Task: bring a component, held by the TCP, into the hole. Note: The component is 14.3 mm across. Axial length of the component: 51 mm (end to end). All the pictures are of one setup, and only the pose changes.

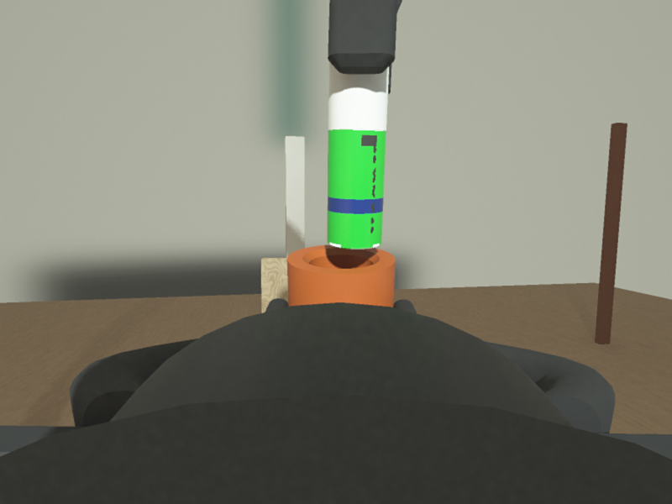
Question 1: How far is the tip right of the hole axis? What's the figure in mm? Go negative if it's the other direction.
3.4

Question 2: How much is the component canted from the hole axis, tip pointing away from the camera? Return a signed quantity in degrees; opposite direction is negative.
-1

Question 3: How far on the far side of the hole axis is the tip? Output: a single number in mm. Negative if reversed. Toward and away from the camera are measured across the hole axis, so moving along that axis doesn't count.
2.1

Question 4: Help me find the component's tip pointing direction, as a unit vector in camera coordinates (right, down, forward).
[-0.01, 0.97, 0.24]

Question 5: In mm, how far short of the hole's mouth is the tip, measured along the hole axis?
3.2 mm

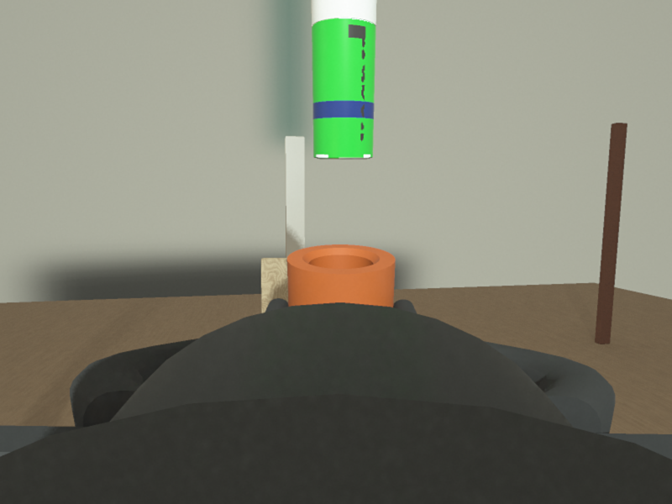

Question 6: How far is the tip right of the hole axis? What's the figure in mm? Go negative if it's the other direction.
0.3

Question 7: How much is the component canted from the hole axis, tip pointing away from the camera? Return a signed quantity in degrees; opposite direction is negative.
0

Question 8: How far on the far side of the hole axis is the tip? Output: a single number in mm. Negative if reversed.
-0.9

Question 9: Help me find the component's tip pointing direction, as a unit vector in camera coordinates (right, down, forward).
[0.00, 0.97, 0.26]

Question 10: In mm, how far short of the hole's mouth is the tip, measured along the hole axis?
25.0 mm

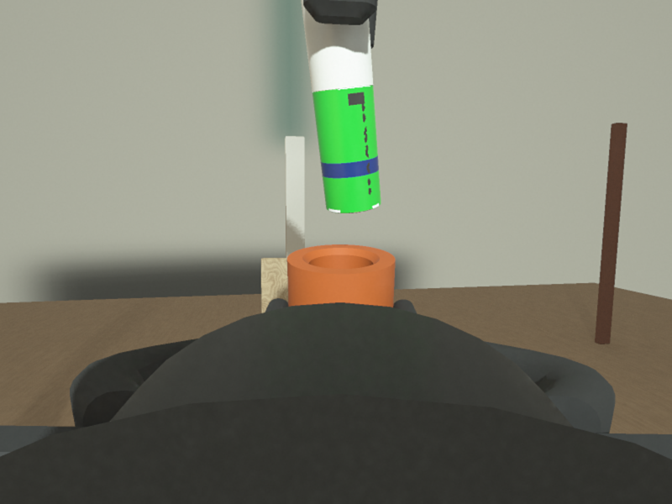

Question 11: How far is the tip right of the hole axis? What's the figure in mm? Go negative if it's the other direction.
3.1

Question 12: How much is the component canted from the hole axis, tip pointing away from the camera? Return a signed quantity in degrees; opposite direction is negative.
7

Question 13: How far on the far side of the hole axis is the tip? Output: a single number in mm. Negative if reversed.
3.4

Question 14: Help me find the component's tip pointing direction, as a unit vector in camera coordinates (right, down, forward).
[0.11, 0.92, 0.37]

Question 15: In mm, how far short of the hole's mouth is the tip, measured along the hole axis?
12.9 mm

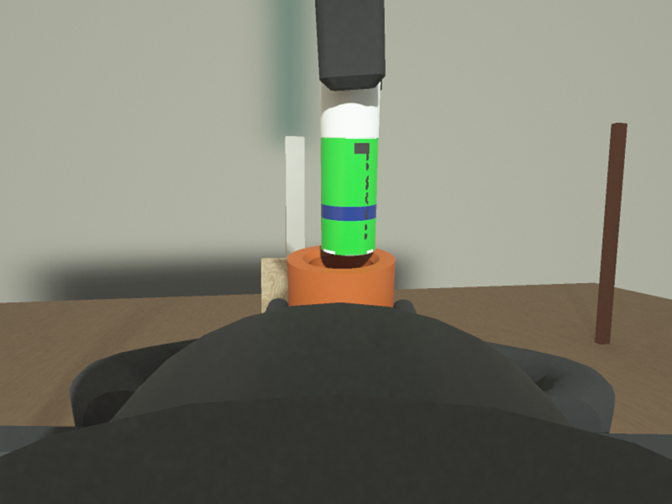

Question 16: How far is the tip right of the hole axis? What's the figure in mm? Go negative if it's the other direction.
1.8

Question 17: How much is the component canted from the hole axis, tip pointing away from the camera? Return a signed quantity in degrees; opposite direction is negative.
0

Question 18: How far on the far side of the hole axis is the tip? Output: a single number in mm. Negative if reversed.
2.5

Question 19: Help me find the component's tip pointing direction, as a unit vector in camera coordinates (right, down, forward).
[0.00, 0.97, 0.26]

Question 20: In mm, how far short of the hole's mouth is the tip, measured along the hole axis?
1.5 mm

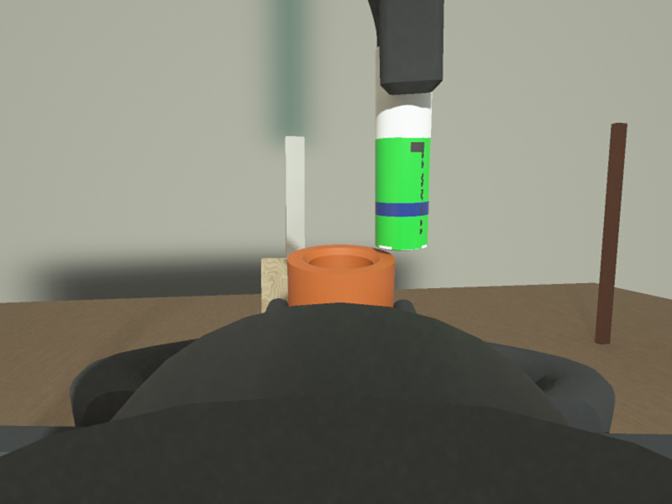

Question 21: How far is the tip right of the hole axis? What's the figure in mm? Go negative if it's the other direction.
15.8

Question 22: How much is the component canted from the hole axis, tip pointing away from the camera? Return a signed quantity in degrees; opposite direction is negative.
-3

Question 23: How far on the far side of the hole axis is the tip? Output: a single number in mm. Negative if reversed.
7.9

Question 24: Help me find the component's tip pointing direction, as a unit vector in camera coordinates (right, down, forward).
[0.02, 0.98, 0.21]

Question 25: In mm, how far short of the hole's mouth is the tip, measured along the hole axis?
1.5 mm

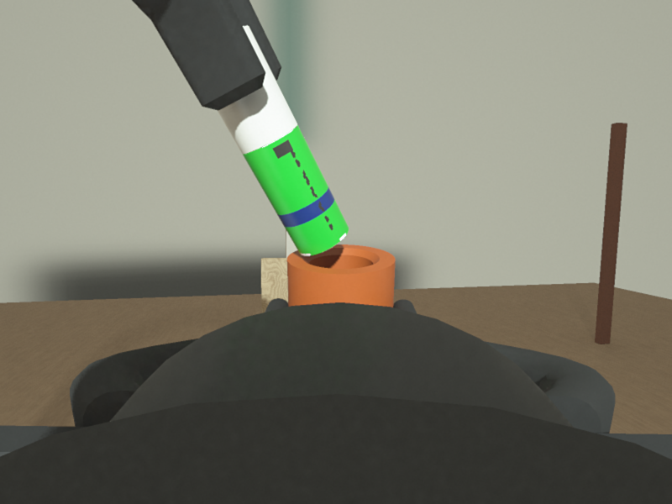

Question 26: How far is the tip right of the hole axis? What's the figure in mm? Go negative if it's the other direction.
-4.4

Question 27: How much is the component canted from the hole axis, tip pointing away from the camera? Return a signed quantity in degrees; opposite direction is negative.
12

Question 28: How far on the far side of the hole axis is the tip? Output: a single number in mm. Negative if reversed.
0.3

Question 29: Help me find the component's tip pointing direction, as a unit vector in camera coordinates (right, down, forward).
[0.43, 0.81, 0.41]

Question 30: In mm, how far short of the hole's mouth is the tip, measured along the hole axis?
4.4 mm

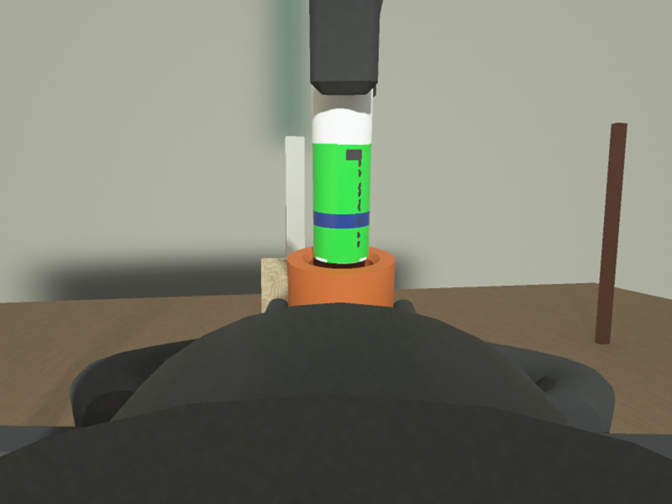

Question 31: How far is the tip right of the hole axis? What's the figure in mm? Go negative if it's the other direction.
0.0

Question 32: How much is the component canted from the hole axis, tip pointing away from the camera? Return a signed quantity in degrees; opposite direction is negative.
0

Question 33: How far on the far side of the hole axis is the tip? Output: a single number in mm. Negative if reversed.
0.0

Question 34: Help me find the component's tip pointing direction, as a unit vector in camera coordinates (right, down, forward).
[0.00, 0.97, 0.26]

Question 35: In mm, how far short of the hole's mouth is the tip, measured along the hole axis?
0.1 mm

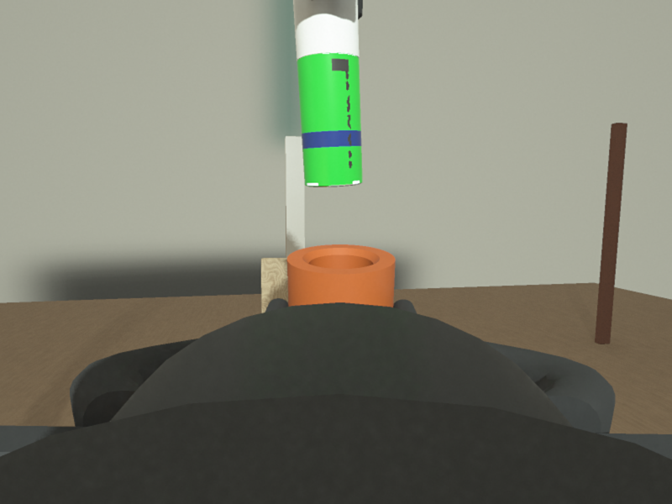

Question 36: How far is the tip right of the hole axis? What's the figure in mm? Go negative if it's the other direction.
-2.0

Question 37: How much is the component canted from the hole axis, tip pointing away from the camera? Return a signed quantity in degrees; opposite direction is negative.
-1

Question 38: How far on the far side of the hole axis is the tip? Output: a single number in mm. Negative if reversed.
-0.2

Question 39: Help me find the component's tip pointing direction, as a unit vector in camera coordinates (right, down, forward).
[0.04, 0.97, 0.23]

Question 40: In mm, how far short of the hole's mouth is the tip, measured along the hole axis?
18.6 mm
